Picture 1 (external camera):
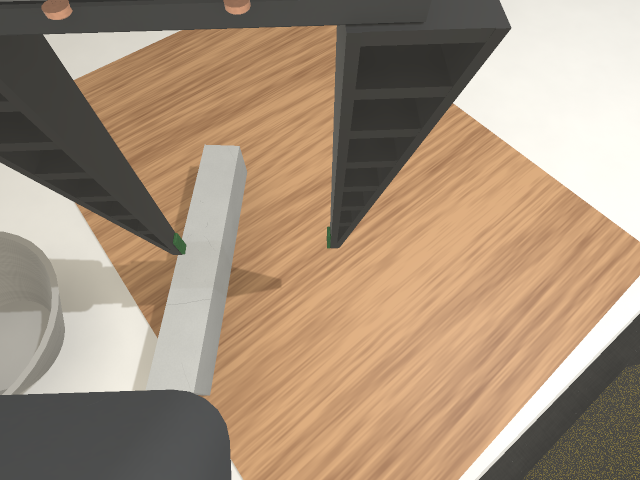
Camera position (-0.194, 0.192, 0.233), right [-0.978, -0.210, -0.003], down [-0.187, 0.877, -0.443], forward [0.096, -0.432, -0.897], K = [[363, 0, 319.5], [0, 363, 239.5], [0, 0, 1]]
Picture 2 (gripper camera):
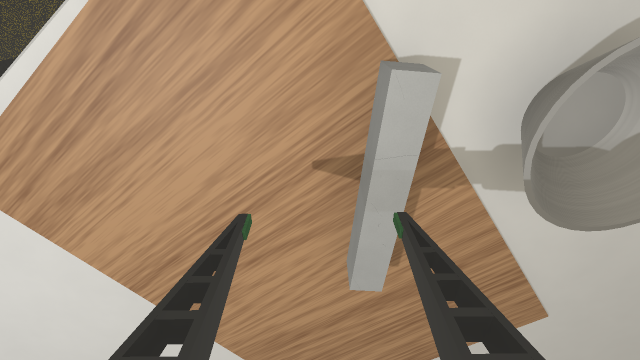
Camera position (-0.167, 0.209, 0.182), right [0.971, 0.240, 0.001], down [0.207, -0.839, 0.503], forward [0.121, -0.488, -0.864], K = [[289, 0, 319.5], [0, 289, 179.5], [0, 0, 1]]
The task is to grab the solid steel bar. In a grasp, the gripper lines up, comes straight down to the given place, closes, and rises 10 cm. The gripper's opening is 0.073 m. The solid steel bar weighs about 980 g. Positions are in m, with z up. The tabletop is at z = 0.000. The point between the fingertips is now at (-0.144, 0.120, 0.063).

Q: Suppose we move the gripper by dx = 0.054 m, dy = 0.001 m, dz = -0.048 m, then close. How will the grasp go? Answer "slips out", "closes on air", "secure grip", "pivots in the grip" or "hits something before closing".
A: secure grip

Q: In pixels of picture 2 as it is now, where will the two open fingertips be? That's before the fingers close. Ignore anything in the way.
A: (345, 188) and (453, 186)

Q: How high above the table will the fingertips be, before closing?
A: 0.015 m

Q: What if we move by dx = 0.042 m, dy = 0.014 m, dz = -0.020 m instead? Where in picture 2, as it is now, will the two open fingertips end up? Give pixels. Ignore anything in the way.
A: (335, 191) and (464, 189)

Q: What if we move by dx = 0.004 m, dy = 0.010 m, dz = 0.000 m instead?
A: (261, 203) and (408, 201)

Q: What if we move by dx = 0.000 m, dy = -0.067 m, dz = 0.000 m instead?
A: (238, 300) and (354, 299)

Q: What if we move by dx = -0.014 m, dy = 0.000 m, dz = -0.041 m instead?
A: (242, 174) and (358, 172)
